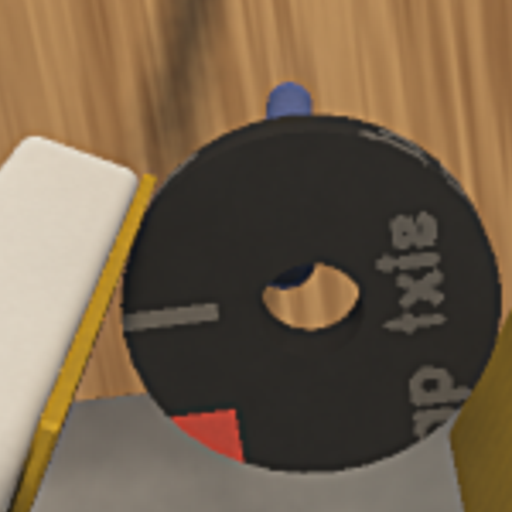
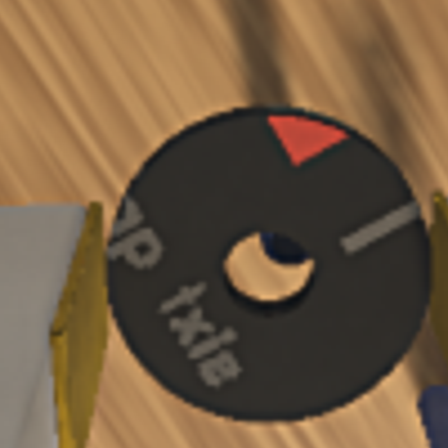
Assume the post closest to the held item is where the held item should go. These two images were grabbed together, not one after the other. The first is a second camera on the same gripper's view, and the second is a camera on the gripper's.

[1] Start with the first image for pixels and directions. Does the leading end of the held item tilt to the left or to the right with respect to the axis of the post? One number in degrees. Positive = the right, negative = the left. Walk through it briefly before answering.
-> Leading end at (310, 284)
10 mm back along its center line: (312, 331)
If it were straight, that would be at (310, 331)
The difference has a component of 1.9 px to the right
At about 9.82 px/mm, that's 1.9 / 9.82 = 0.2 mm
Its tail end leans asin(0.2 / 10) = 1° that way, so its leading end points to the left
So: -1

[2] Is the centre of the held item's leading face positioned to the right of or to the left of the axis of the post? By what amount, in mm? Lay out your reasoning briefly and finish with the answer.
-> Leading end at (310, 284), post at (283, 265)
Gap along the axis ≈ 4.1 mm
Pushed straight on, it lands at (309, 267)
Its miss has a component of 26.0 px to the right
Scale that way ≈ 8.71 px/mm
Offset = 26.0 / 8.71 = 3.0 mm
So: 3.0 mm right

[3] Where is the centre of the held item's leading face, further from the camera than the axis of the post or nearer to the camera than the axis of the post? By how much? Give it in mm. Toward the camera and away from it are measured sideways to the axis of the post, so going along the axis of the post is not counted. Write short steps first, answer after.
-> The first image: leading end at (310, 284), post at (283, 265)
The second image: leading end at (268, 259), post at (290, 242)
Let g be the gap along the axis, d the offset away from the first image's camera, and s the offset to the right in the first image
s ≈ 3.0 mm
In the first image it looks 2.0 mm out along the axis: 0.45 g + 0.89 d - 0.02 s = 2.0
In the second image it looks 1.8 mm out along the axis: 0.32 g - 0.91 d + 0.25 s = 1.8
Solving: g = 4.0 mm, d = 0.3 mm
So: 0.3 mm further
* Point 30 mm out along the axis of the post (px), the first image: (278, 423)
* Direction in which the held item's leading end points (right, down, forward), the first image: [-0.02, -0.28, 0.96]
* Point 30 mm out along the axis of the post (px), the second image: (300, 330)
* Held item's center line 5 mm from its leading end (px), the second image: (268, 273)
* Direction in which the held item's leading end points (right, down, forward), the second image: [0.00, -0.32, 0.95]
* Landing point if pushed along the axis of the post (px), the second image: (268, 249)
